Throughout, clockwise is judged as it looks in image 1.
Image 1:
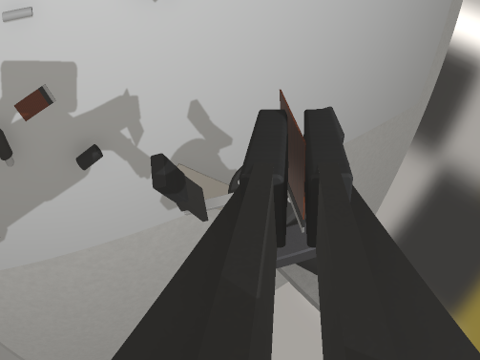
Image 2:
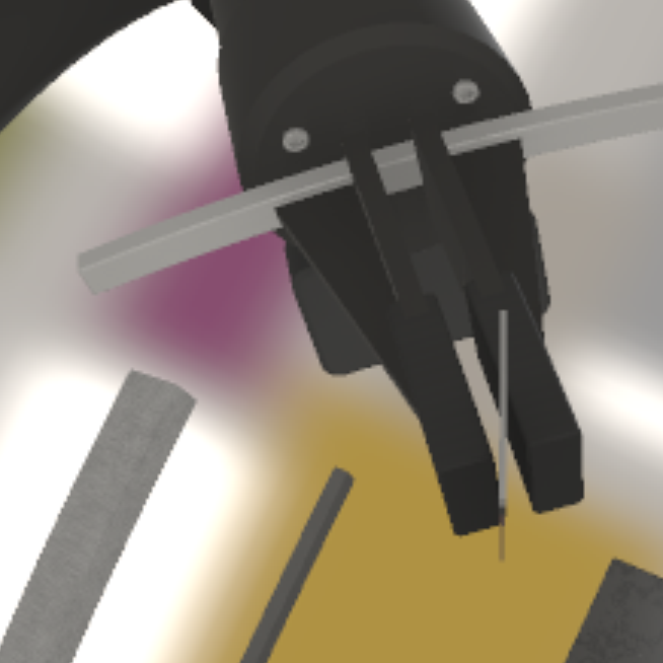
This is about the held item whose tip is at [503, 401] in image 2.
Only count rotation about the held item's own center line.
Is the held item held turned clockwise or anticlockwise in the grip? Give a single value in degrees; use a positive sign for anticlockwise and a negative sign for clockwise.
17
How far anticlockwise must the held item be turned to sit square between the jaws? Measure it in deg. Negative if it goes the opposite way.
-17
